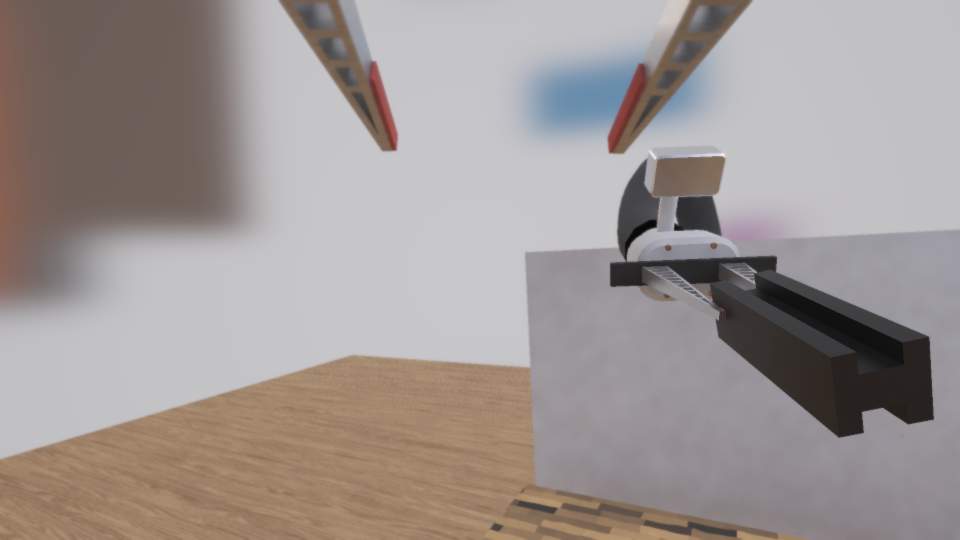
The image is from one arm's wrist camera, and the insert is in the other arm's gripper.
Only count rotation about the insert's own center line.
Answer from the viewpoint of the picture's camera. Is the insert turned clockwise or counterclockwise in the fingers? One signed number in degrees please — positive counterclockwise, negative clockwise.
11.3

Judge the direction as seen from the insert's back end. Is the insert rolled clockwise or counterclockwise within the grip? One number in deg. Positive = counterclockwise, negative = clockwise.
-11.3

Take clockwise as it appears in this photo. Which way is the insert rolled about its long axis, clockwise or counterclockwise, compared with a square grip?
Counterclockwise

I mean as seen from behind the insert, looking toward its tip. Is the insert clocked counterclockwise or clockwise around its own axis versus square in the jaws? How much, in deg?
11.3° clockwise
